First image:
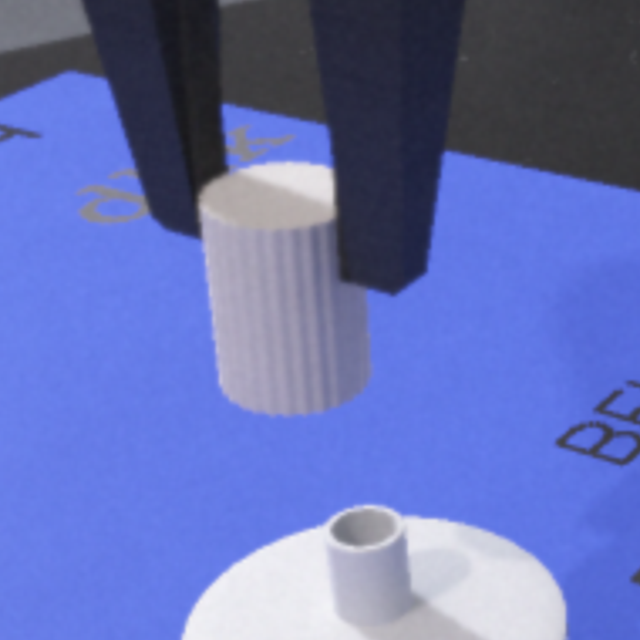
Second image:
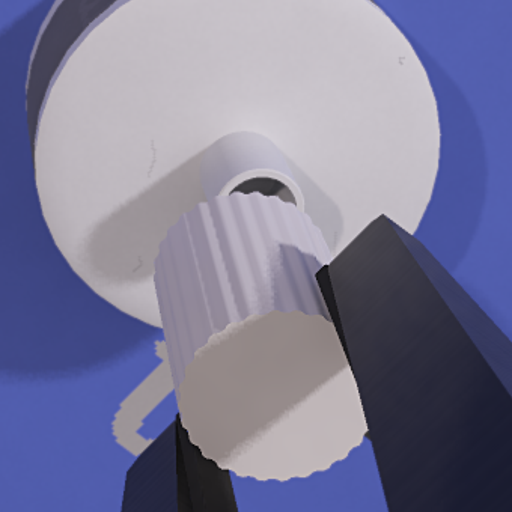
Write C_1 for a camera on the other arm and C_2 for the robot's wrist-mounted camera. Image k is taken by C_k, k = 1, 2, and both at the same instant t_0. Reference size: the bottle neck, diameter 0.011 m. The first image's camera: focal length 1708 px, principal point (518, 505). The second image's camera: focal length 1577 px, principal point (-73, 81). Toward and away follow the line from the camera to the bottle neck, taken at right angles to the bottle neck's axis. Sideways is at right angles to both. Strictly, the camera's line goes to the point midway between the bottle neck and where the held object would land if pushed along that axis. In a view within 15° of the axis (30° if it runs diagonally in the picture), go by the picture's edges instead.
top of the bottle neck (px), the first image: (364, 527)
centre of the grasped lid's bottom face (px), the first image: (296, 376)
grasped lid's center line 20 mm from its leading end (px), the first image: (283, 224)
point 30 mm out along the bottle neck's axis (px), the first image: (341, 326)
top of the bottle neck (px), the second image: (259, 210)
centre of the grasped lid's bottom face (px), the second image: (241, 270)
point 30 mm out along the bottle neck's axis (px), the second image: (314, 330)
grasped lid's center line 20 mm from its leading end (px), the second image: (272, 375)
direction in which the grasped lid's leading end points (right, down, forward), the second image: [0.04, -0.38, 0.92]
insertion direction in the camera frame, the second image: [0.01, -0.34, 0.94]
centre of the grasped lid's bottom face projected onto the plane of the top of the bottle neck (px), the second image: (200, 166)
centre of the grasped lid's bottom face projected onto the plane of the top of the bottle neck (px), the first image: (321, 564)

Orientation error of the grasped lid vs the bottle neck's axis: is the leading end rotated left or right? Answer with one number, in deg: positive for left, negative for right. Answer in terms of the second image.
-2

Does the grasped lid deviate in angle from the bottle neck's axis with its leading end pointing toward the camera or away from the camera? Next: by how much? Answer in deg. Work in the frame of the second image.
toward, 1°

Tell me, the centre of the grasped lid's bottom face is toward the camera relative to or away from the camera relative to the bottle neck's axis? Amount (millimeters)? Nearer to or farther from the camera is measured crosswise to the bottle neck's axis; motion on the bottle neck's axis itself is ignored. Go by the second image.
toward, 8.5 mm

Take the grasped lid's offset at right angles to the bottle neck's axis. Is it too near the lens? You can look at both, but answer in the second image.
Yes

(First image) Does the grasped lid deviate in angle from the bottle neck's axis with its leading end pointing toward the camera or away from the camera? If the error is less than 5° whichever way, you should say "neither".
neither

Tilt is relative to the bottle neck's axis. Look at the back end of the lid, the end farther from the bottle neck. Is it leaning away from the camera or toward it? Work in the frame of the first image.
Toward it

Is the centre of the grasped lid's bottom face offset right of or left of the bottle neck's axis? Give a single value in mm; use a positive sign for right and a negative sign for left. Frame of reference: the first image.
-6.2

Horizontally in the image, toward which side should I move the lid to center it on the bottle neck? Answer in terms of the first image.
The right.

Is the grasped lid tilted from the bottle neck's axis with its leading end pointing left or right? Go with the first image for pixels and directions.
left

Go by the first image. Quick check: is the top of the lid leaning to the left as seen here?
No.
